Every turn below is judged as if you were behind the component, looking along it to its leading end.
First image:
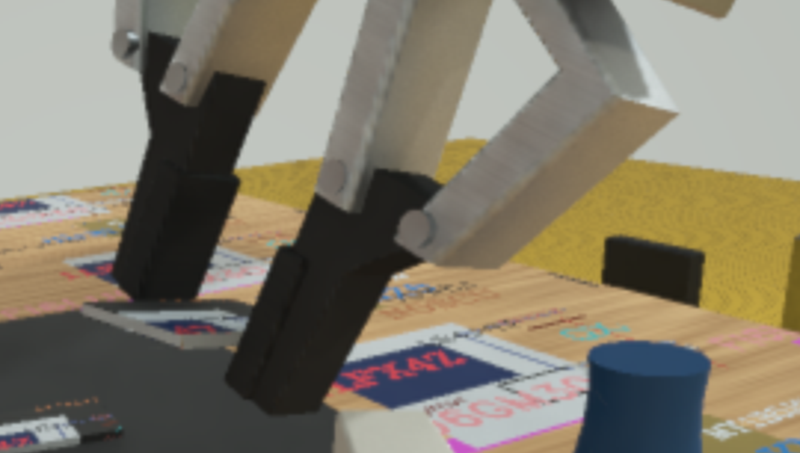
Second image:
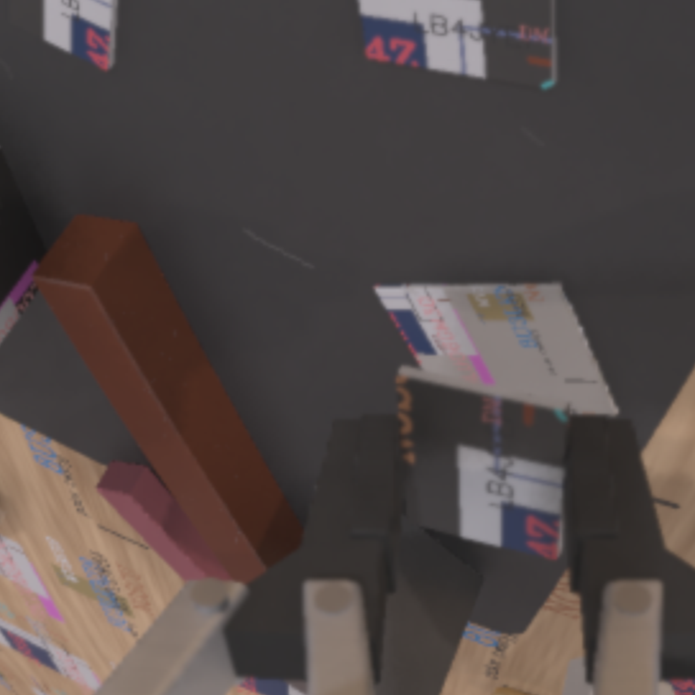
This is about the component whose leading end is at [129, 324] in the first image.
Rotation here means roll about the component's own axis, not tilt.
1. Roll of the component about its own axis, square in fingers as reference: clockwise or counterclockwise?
clockwise
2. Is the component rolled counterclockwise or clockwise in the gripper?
clockwise
